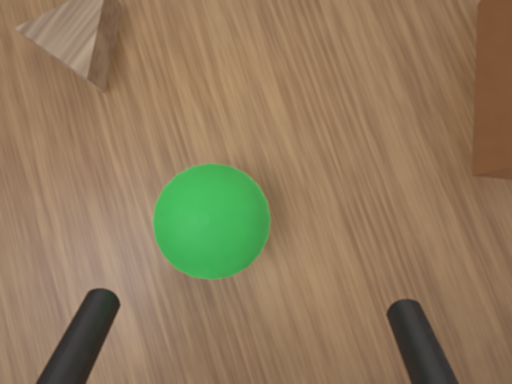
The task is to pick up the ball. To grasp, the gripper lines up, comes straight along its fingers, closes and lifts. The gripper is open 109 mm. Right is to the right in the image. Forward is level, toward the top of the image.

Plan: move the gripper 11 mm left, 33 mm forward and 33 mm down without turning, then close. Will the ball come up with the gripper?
Yes.

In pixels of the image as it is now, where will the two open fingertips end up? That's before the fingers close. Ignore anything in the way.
(129, 219) and (336, 226)

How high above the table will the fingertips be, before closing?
11 mm

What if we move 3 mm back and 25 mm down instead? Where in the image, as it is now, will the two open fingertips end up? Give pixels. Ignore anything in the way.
(142, 293) and (365, 301)

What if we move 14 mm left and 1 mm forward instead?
(87, 297) and (352, 307)

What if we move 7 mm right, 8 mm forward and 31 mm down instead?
(161, 268) and (374, 276)

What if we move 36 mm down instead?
(150, 282) and (357, 289)
